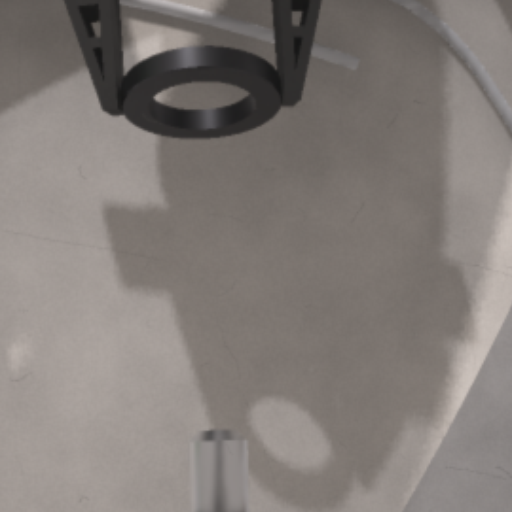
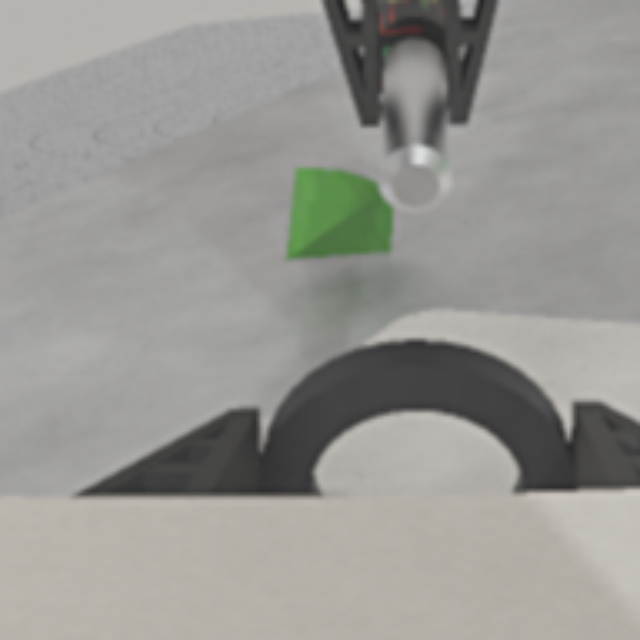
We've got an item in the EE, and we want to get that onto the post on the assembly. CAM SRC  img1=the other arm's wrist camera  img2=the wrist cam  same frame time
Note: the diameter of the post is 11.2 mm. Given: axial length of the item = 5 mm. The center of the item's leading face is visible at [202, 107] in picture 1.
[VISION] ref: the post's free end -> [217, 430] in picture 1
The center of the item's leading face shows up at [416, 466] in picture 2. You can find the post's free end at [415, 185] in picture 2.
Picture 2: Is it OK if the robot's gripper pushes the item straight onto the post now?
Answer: Yes. It's lined up and straight, so slide it straight on.
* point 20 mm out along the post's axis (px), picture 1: [212, 324]
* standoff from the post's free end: 65.8 mm
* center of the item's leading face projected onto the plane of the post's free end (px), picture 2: [415, 185]
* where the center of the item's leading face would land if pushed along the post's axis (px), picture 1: [217, 430]
